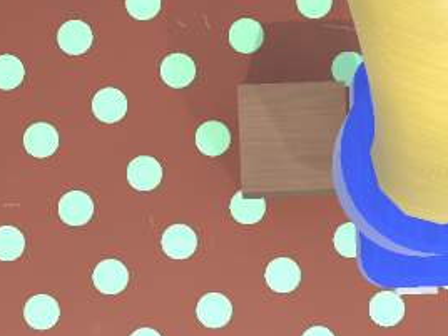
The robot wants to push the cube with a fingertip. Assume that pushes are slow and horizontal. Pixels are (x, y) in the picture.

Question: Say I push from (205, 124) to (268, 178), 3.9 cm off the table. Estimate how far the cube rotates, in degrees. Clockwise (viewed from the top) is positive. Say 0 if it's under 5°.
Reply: -25
